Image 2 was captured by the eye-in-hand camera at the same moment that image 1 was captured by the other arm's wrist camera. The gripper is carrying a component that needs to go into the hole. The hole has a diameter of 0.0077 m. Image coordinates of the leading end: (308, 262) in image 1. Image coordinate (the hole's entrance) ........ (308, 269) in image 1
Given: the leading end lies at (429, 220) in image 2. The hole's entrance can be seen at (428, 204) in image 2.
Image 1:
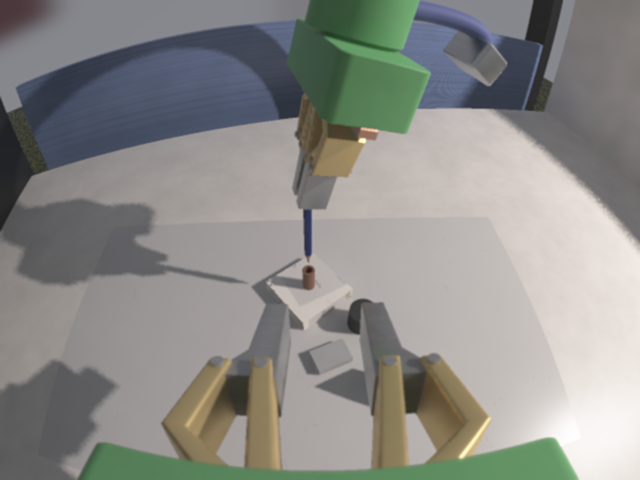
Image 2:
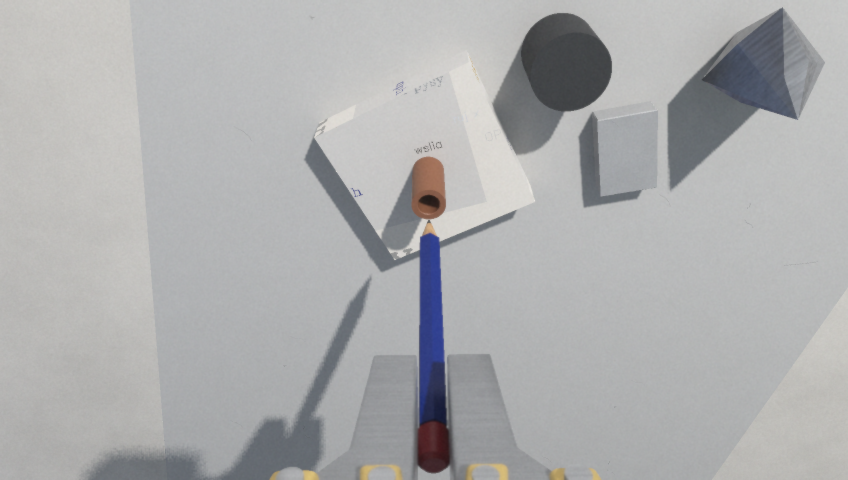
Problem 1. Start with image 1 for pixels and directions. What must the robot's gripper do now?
It's lined up and straight, so push it straight in.
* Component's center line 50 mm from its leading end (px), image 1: (307, 223)
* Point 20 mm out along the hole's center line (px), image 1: (308, 256)
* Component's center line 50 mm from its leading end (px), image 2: (430, 321)
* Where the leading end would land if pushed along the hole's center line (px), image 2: (428, 204)
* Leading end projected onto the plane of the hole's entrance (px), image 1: (308, 269)
